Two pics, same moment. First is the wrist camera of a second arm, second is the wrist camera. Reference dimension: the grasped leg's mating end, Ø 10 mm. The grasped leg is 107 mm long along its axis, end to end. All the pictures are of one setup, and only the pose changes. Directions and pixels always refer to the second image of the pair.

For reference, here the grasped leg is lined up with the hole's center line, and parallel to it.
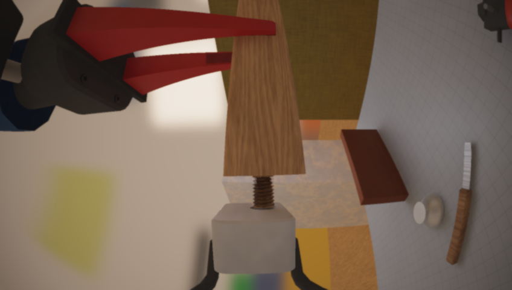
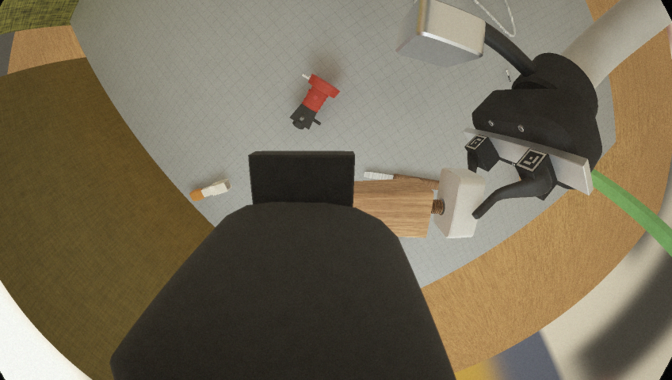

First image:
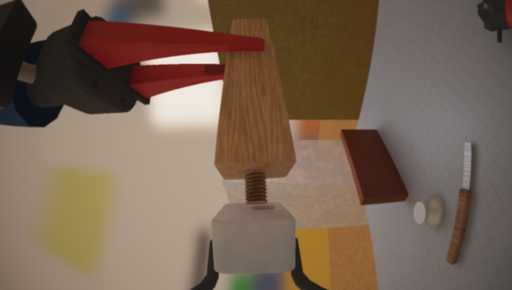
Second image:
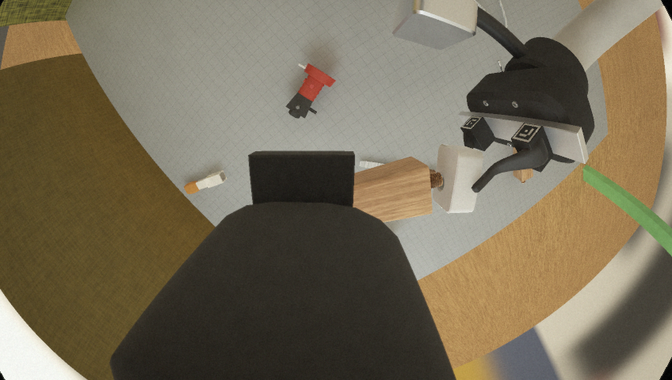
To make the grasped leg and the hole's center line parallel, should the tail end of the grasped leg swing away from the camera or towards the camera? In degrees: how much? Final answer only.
towards, 3°
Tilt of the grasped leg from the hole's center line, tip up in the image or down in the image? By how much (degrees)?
up, 13°
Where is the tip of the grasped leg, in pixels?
(440, 179)
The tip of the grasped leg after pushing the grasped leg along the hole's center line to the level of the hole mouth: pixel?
(443, 179)

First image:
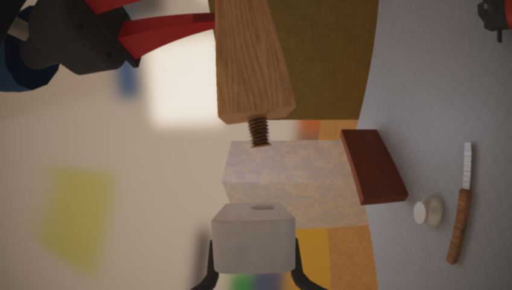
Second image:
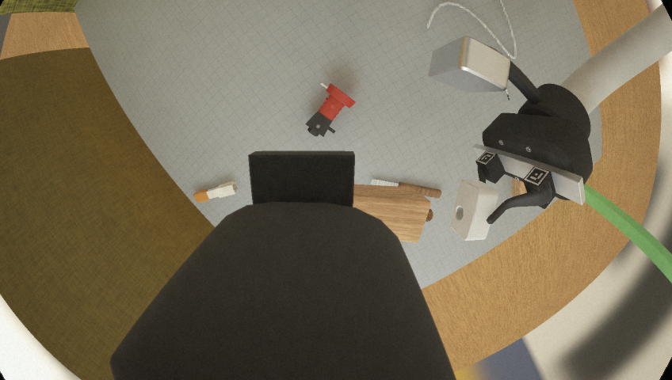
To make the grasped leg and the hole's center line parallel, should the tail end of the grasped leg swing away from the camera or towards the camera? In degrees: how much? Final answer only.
away, 9°
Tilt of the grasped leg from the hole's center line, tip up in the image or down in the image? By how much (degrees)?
down, 3°
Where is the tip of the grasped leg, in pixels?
(429, 215)
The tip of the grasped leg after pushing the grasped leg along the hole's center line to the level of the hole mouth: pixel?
(458, 215)
